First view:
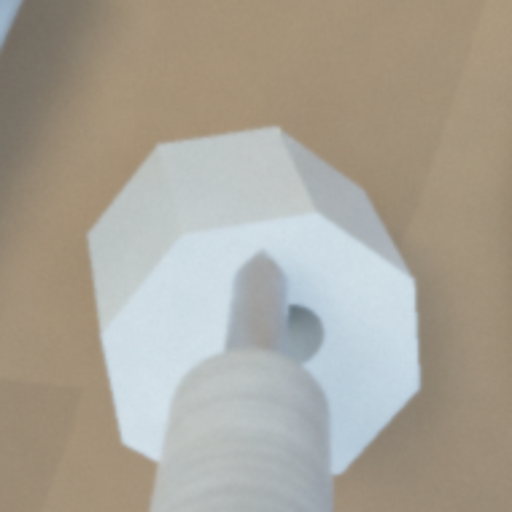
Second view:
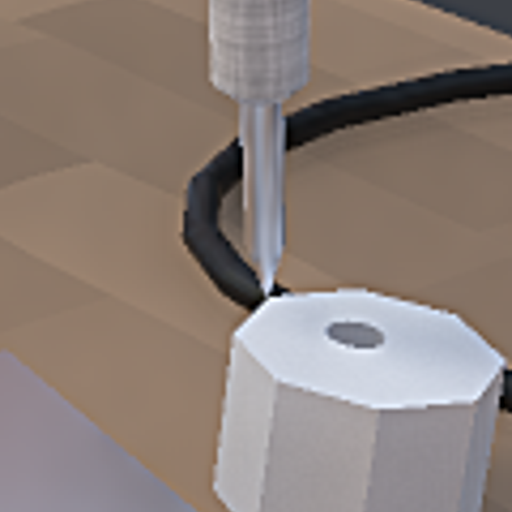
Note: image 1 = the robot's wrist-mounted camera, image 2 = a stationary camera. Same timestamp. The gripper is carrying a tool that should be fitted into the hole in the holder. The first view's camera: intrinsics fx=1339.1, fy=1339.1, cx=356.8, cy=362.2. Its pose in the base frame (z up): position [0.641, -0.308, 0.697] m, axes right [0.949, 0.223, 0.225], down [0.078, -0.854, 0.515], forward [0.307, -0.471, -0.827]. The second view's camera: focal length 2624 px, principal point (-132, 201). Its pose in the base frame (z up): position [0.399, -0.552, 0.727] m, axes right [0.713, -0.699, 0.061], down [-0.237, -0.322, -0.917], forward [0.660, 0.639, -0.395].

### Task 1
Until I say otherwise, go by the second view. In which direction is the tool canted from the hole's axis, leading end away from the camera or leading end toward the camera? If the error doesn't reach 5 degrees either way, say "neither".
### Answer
Away

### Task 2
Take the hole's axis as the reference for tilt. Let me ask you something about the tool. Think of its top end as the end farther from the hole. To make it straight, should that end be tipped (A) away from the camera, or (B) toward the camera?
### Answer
A

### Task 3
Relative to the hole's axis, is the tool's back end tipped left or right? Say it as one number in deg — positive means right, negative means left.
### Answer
-7.5

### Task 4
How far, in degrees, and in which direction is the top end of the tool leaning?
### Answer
7.5° to the left

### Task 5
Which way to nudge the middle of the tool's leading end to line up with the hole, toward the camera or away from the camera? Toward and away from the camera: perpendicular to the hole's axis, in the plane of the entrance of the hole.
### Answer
Toward

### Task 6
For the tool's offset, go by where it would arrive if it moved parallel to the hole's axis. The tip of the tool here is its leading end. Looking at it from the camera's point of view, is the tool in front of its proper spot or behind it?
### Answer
behind
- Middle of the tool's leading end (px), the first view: (263, 252)
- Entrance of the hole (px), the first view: (287, 337)
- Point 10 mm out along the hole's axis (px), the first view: (305, 385)
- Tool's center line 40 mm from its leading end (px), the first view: (246, 464)
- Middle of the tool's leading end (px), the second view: (266, 292)
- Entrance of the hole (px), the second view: (356, 334)
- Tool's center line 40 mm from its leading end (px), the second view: (259, 31)
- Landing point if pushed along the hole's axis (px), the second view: (263, 316)
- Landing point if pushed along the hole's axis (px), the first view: (257, 236)
